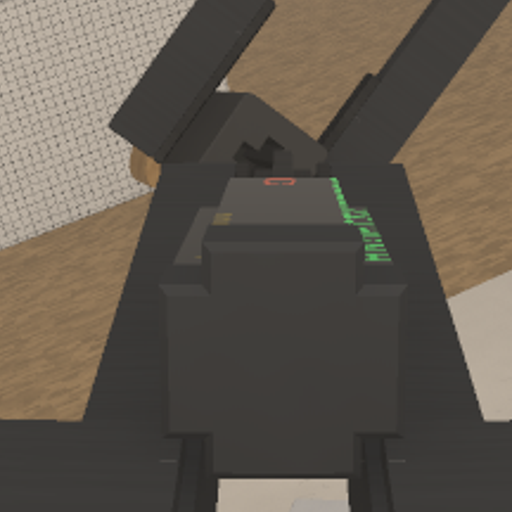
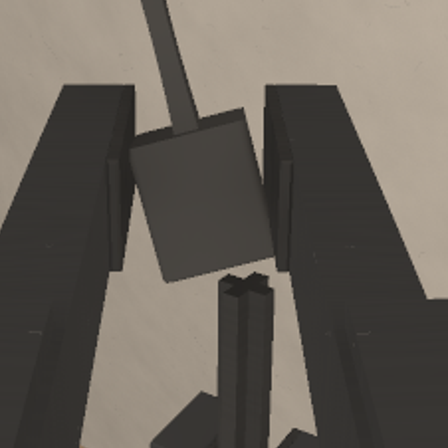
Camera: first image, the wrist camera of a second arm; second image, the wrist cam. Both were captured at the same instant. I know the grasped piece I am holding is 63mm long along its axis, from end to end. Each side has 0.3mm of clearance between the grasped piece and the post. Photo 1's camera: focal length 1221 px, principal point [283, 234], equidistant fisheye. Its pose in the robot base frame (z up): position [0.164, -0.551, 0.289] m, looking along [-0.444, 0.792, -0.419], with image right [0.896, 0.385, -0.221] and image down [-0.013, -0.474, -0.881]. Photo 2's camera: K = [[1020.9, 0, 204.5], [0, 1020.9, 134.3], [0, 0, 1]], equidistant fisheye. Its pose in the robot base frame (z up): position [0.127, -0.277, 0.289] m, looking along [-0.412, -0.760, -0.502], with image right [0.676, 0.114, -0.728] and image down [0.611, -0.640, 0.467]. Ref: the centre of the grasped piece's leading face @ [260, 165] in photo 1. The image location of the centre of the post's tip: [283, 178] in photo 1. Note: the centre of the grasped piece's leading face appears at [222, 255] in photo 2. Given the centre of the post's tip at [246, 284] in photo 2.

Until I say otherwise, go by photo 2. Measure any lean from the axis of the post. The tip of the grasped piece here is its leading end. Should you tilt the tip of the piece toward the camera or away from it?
away

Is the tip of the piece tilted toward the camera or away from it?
toward

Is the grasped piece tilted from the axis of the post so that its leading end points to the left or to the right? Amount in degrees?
right, 15 degrees

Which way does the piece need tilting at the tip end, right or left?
Left

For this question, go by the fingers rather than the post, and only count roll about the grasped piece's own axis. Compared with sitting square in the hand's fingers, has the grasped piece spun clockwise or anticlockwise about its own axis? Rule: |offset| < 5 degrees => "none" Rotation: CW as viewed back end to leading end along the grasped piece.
none

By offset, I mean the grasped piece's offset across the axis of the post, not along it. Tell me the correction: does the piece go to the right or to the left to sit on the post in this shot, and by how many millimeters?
To the right, 4 millimeters

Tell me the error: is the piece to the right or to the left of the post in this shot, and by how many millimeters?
To the left, 4 millimeters

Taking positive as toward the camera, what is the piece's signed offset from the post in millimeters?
-1 mm
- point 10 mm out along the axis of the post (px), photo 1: [283, 171]
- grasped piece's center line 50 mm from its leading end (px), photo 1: [178, 145]
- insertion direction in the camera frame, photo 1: [0.00, 0.16, -0.99]
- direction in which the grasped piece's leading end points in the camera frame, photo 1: [0.33, 0.13, -0.93]
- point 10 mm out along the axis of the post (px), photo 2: [247, 222]
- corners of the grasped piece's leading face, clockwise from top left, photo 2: [170, 255], [275, 229], [280, 255], [163, 285]
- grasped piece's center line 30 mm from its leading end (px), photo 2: [168, 56]
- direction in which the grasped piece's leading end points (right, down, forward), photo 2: [0.26, 0.96, 0.12]
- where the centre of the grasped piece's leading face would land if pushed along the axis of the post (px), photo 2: [221, 281]
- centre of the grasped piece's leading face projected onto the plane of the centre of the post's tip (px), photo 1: [260, 168]

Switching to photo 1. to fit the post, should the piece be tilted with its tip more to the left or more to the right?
left

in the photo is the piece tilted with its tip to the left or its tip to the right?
right

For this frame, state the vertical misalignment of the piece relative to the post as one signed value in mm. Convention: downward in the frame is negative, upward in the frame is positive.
+1 mm

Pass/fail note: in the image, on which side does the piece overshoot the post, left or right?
Left
